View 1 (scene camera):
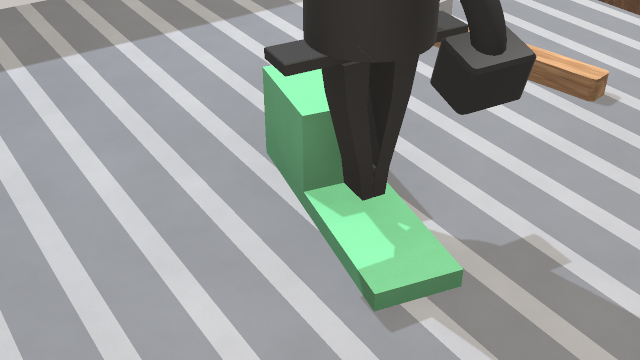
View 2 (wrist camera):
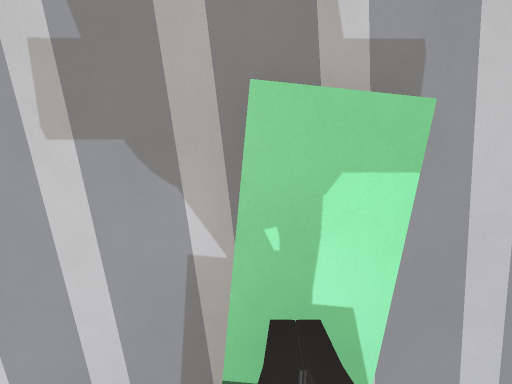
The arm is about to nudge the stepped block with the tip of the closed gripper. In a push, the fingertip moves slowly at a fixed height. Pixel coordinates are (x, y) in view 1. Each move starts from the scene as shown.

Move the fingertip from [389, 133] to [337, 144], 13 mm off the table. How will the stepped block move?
It slides, and turns counterclockwise by about 15° (seen from above).

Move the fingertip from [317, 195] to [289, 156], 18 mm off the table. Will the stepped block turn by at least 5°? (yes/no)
yes

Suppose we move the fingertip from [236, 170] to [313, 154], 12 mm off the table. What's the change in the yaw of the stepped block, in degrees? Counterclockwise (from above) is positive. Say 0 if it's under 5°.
-18

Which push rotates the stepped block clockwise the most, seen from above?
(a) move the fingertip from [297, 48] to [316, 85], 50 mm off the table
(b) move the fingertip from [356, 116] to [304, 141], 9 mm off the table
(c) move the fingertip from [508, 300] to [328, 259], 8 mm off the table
(c)

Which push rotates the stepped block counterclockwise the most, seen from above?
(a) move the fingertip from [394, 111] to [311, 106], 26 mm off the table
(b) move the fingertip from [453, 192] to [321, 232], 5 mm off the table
(a)
